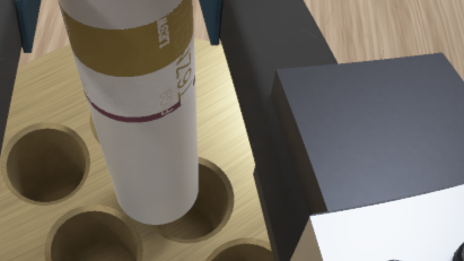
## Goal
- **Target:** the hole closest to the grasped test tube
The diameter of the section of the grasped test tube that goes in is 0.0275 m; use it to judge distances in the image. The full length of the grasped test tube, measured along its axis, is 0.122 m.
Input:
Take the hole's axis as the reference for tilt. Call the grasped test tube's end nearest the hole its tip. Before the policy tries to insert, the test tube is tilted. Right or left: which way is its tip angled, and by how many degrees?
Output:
Right, 8 degrees
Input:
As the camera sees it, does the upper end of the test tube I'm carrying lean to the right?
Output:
No
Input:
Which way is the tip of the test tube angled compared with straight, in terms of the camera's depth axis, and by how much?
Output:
Toward the camera, 7°
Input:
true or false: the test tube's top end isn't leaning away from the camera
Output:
false
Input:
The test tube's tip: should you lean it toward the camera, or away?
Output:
away
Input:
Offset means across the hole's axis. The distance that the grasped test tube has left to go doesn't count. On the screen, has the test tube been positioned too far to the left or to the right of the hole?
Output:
It has been positioned too far to the left.
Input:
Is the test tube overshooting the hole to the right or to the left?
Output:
left
